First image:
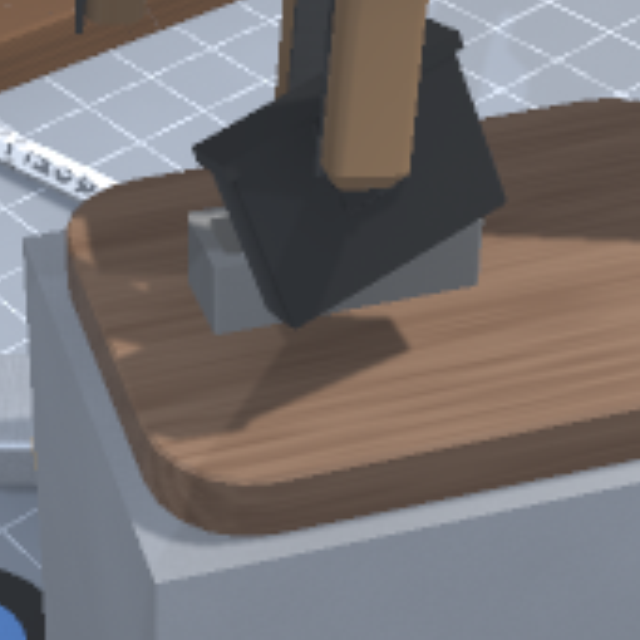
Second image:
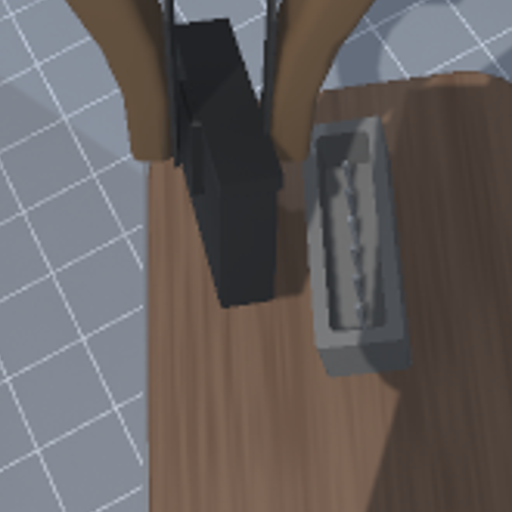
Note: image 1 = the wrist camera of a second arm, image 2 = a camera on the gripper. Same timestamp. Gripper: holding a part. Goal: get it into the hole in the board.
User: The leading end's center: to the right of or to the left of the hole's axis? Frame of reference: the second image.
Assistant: Left
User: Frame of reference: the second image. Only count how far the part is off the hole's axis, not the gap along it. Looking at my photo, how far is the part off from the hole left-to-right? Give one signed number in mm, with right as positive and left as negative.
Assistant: -14.8 mm
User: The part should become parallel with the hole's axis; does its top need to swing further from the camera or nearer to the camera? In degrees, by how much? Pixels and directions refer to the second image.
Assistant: Nearer, 13 degrees
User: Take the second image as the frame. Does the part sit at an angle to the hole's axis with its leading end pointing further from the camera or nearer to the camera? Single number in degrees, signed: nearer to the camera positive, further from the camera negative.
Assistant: 13
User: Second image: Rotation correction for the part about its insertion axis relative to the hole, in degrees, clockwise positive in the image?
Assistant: +12
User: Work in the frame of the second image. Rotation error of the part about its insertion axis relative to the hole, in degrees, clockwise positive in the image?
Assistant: -12
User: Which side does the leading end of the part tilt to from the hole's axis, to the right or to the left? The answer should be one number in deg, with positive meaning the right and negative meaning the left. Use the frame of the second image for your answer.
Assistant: -16
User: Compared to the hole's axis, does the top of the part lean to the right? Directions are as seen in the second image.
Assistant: Yes
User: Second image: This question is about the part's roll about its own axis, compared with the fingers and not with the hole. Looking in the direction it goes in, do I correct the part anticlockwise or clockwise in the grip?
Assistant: clockwise
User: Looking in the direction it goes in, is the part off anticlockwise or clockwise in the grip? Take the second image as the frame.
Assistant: anticlockwise
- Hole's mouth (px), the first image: (334, 216)
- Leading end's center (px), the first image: (387, 256)
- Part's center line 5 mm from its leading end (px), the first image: (373, 218)
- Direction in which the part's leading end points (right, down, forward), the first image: [0.37, 0.86, 0.35]
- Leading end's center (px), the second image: (224, 224)
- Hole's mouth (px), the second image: (349, 227)
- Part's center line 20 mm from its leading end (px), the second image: (224, 104)
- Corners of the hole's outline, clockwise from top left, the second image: (314, 137), (367, 129), (387, 326), (329, 332)
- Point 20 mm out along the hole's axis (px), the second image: (326, 149)
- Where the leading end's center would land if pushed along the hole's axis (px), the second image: (233, 244)
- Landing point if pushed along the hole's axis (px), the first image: (385, 296)
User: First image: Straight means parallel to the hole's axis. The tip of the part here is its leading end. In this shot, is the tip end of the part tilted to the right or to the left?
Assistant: It's tilted to the right.
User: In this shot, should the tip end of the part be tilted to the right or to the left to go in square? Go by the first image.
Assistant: It should be tilted to the left.
